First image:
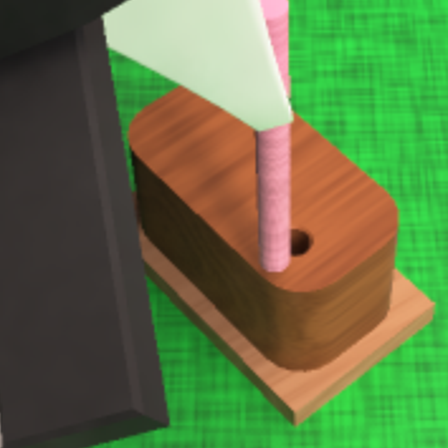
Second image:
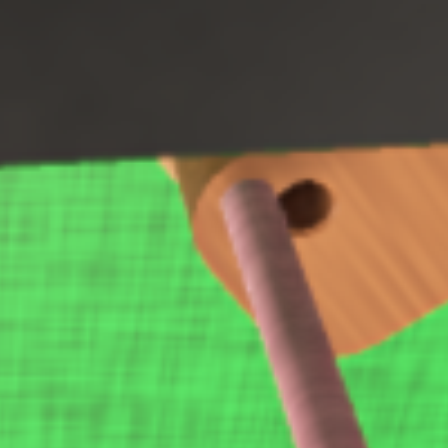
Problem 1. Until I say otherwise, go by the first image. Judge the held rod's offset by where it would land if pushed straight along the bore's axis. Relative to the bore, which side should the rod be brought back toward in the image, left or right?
Right
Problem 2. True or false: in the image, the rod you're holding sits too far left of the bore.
True
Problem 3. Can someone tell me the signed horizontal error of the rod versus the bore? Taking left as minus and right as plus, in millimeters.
-3 mm
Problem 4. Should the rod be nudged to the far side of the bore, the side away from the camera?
Yes
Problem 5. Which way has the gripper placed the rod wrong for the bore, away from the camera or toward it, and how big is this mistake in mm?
Toward the camera, 7 mm.
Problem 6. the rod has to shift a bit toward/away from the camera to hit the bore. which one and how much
away, 7 mm
